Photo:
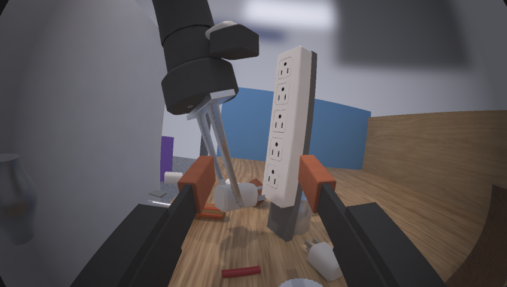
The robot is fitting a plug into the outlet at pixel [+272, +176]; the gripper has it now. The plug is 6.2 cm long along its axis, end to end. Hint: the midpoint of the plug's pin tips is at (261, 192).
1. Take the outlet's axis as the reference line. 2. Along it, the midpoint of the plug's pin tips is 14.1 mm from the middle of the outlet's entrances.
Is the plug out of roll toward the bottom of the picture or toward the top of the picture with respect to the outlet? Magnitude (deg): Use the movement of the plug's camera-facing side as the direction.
Can't tell exactly from this view: probably between 28° up and 3° down. I'd look again from closer, or from another side.
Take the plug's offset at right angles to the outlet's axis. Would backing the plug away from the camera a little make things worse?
Yes
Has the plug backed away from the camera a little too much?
Yes
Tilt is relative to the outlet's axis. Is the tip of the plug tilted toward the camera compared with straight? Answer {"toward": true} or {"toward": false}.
{"toward": false}
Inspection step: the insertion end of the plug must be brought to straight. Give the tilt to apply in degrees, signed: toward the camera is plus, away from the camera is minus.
9°
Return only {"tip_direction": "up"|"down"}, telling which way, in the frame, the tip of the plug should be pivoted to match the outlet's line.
{"tip_direction": "down"}
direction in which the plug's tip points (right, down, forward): [0.75, 0.04, 0.66]
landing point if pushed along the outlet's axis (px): (270, 191)
